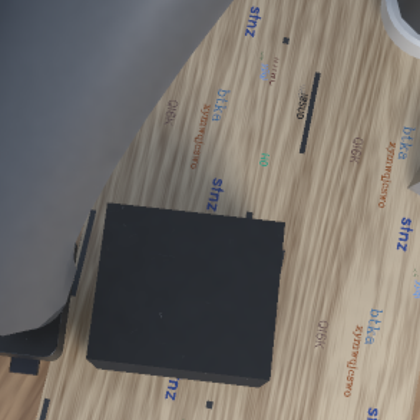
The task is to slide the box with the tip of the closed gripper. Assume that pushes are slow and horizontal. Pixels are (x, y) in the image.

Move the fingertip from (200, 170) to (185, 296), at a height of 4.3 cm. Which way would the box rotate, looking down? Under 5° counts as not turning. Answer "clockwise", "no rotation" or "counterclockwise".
no rotation

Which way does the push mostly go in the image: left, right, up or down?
down
